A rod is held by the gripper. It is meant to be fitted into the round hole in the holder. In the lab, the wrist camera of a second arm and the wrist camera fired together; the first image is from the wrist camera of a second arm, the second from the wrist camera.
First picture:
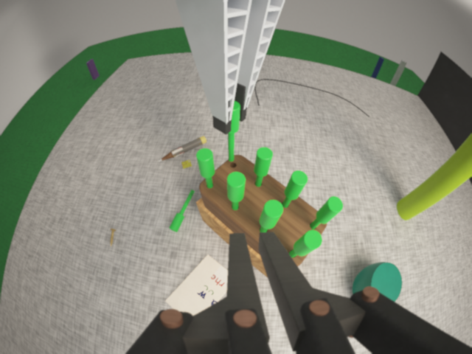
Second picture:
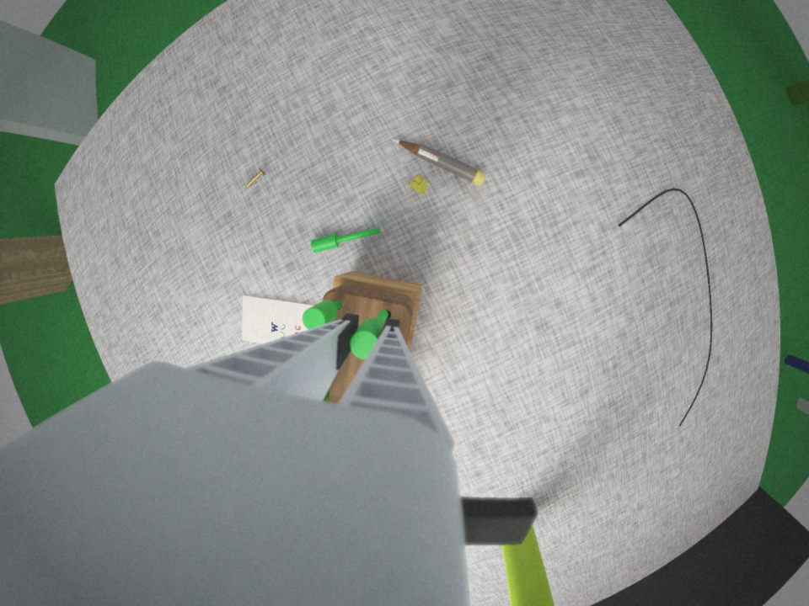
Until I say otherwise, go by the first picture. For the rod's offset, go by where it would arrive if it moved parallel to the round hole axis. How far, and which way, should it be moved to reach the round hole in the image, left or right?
2.4 mm right

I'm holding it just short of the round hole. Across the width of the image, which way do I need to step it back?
To the right.

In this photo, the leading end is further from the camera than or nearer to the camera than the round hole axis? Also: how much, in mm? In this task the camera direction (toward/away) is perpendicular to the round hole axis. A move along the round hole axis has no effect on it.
0.9 mm further
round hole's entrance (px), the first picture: [233, 164]
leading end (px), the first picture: [231, 159]
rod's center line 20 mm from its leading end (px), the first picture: [231, 147]
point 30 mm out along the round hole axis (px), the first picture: [233, 148]
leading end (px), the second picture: [383, 314]
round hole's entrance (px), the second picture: [385, 314]
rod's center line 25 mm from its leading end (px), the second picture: [378, 321]
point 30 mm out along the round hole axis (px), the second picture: [380, 323]
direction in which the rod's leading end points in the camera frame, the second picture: [0.06, -0.17, 0.98]
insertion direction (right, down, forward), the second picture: [0.06, -0.17, 0.98]
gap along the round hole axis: 9.8 mm
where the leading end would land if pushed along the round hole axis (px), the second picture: [385, 311]
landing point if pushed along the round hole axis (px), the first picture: [231, 164]
